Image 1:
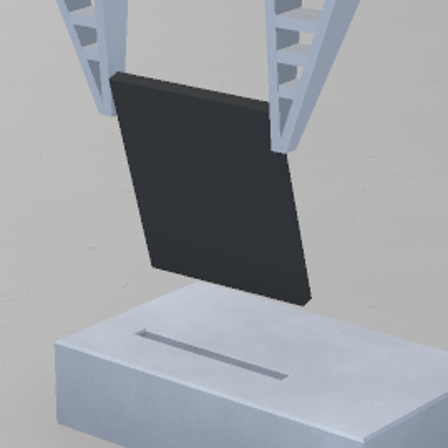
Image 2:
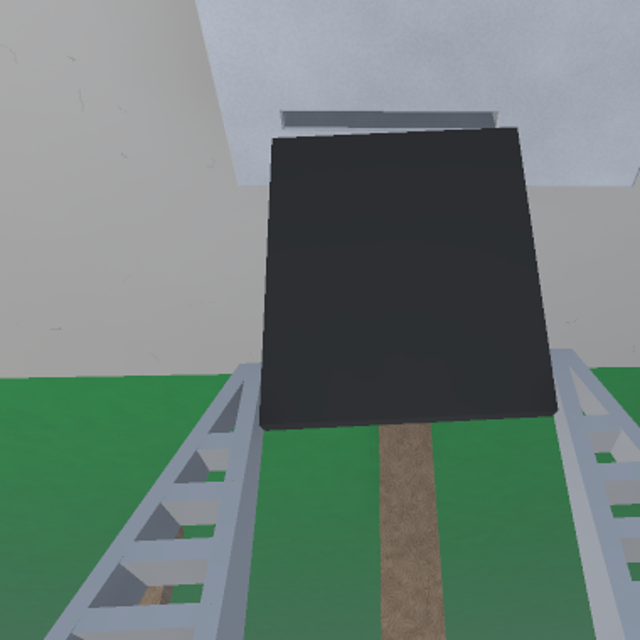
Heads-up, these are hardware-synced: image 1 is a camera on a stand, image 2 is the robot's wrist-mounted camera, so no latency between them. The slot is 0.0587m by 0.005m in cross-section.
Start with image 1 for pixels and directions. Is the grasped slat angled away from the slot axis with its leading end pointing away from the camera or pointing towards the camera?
away

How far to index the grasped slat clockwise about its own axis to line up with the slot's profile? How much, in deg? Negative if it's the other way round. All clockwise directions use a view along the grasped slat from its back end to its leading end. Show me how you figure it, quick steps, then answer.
Across its leading end, its midline runs from (156, 263) to (307, 303)
Matched to the slot, that would run from (159, 261) to (304, 305)
So it's rolled about 3° counterclockwise
Final answer: 3

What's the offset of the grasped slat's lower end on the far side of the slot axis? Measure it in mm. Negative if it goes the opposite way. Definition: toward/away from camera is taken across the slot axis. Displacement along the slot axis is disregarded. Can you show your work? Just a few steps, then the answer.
Image 1: leading end at (230, 283), slot at (211, 353)
Image 2: leading end at (395, 138), slot at (391, 121)
Let g be the gap along the axis, d the offset away from image 1's camera, and s the offset to the right in image 1
s ≈ 5.8 mm
In image 1 it looks 22.1 mm out along the axis: 0.93 g + 0.38 d = 22.1
In image 2 it looks 3.9 mm out along the axis: 0.54 g - 0.68 d - 0.5 s = 3.9
Solving: g = 21.0 mm, d = 6.7 mm
Final answer: 6.7

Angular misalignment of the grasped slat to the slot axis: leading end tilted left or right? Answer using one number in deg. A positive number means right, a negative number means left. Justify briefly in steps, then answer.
Leading end at (230, 283)
50 mm back along its center line: (202, 146)
If it were straight, that would be at (230, 127)
The difference has a component of 28.2 px left
At about 3.32 px/mm, that's 28.2 / 3.32 = 8.5 mm
Its back end leans asin(8.5 / 50) = 10° that way, so its leading end points right
Final answer: 10

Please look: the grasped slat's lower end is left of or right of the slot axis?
right
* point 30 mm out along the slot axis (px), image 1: (211, 263)
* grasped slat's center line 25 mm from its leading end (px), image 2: (399, 228)
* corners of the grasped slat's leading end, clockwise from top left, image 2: (271, 137), (517, 126), (514, 139), (276, 149)
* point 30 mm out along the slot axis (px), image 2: (394, 191)
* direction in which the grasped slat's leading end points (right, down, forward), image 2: [-0.05, -0.92, 0.38]
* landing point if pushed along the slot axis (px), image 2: (393, 91)
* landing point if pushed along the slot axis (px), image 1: (230, 345)
